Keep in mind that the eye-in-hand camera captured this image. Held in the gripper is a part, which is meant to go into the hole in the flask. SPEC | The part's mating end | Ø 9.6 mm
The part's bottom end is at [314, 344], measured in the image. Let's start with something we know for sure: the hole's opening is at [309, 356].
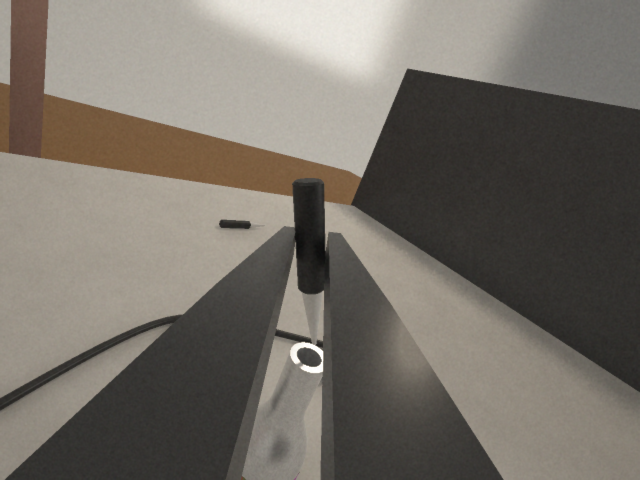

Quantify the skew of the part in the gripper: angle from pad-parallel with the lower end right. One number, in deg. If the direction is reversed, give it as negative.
9
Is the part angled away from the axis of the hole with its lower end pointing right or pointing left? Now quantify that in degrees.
21 deg right
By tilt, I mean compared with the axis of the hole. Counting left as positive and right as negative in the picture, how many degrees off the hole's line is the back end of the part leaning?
21°
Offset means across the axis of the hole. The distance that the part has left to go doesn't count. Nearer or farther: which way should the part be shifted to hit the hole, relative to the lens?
Nearer
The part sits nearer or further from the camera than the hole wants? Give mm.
Further, 3.3 mm.
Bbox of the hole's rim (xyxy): [296, 347, 321, 367]
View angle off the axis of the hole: 51 deg
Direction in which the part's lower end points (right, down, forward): [0.02, 0.94, 0.35]
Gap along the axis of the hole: 5.1 mm
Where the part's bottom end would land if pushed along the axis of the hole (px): [310, 352]
